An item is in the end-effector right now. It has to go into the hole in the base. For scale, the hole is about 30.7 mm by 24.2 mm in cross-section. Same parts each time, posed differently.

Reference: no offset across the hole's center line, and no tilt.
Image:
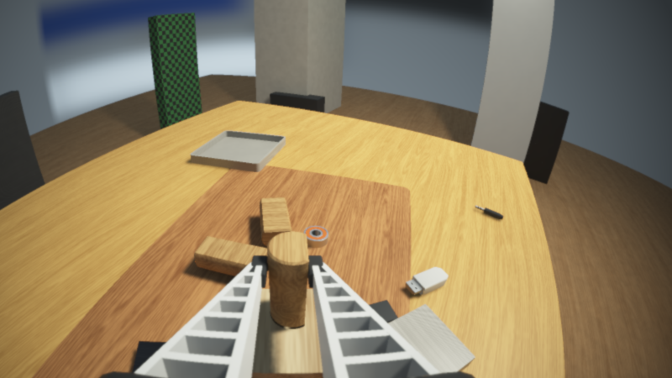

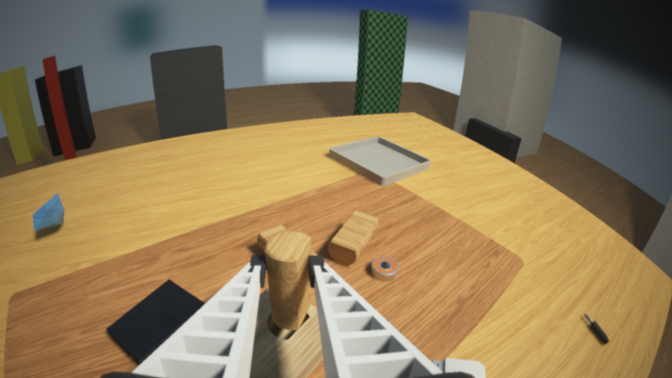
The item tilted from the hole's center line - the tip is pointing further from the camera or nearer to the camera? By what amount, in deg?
Nearer, 4.9°
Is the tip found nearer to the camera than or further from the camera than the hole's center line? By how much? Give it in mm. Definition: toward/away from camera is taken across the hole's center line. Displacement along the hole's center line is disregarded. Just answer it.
Further, 4.1 mm

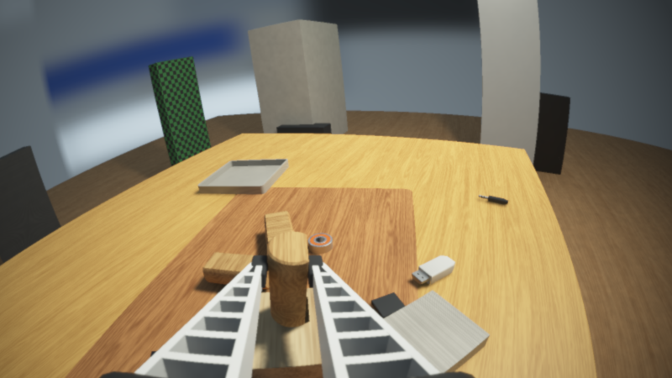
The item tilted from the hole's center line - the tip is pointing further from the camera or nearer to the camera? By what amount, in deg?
Further, 7.0°
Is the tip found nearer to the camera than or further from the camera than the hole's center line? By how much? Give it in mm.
Nearer, 2.8 mm

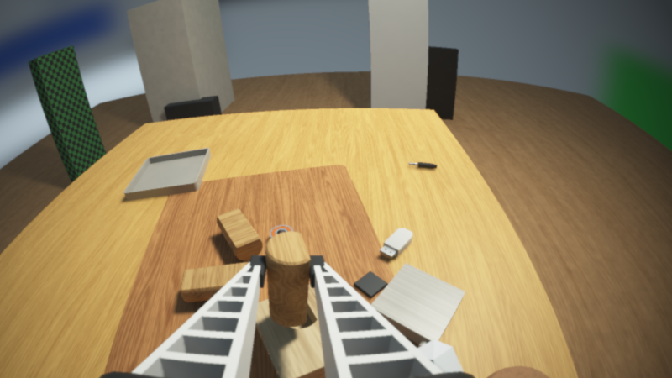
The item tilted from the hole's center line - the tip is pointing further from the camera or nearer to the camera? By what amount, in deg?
Nearer, 1.8°
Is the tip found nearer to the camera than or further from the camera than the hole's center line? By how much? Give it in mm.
Nearer, 6.9 mm
